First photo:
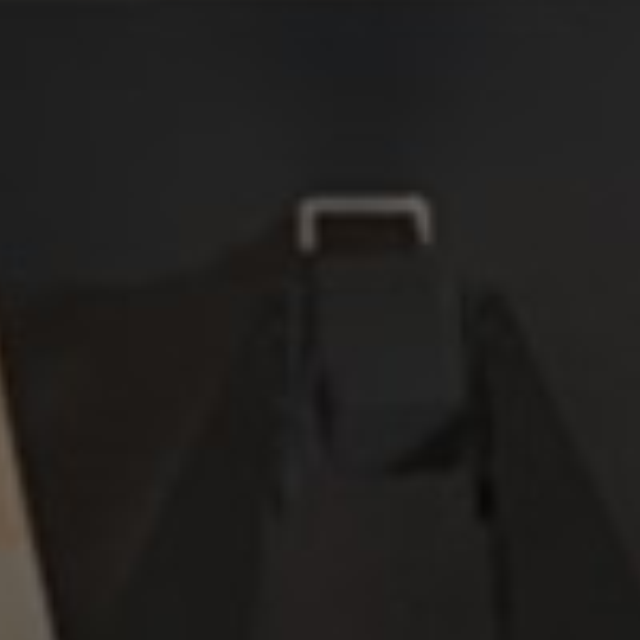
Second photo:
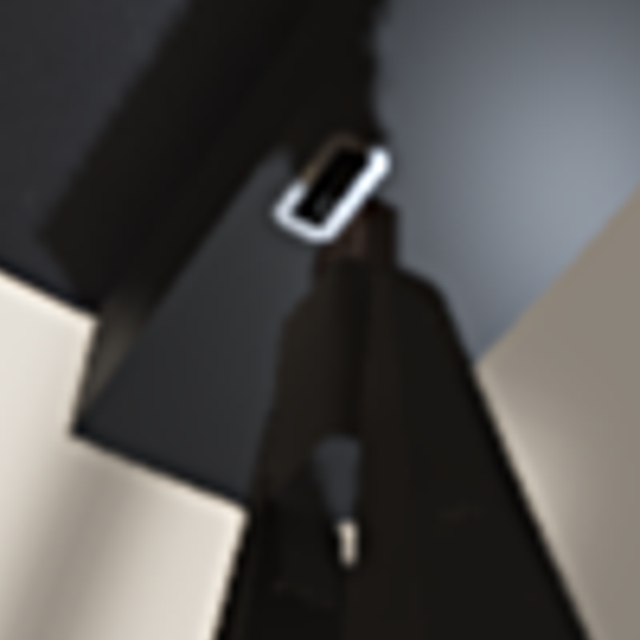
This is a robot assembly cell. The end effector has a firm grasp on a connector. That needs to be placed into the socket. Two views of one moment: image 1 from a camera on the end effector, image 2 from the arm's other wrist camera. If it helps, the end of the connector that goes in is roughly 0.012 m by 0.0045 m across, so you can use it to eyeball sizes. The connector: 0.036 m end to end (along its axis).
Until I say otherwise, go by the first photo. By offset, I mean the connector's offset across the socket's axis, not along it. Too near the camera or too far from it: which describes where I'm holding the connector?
Too near the camera.
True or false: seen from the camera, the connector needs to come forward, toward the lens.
False
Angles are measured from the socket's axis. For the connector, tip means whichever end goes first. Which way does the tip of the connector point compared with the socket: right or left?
Left
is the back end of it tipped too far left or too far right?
right
